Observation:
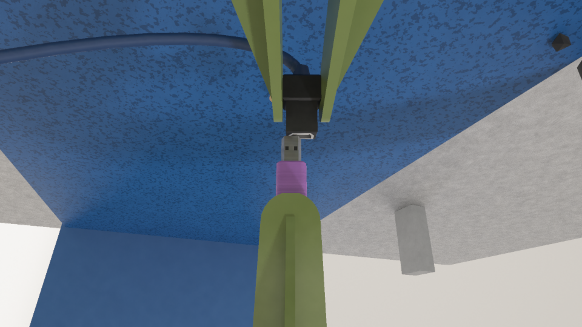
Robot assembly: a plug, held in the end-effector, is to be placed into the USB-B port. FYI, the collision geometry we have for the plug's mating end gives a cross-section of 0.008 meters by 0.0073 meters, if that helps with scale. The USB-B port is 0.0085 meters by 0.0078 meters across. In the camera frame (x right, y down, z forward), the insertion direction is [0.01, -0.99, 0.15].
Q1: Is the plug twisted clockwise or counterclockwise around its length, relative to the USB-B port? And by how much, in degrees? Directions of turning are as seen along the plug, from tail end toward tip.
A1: 0°
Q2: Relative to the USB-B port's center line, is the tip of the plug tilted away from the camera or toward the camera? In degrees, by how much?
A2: Away, 14°
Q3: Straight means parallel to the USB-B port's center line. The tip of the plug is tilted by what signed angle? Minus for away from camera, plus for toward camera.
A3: -14°
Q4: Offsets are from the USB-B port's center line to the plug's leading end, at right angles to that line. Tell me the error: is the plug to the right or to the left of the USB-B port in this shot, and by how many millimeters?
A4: To the left, 4.1 millimeters
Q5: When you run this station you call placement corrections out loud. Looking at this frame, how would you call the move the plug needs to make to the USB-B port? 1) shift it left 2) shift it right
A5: 2
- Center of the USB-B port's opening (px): [301, 135]
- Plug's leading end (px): [291, 139]
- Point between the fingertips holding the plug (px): [290, 195]
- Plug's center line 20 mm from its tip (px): [291, 185]
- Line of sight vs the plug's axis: 63°
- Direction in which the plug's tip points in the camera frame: [0.00, -0.92, 0.39]
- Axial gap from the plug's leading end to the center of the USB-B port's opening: 1.5 mm
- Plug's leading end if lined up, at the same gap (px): [301, 139]
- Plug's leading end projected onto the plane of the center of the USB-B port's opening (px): [291, 136]
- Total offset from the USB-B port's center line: 4.1 mm
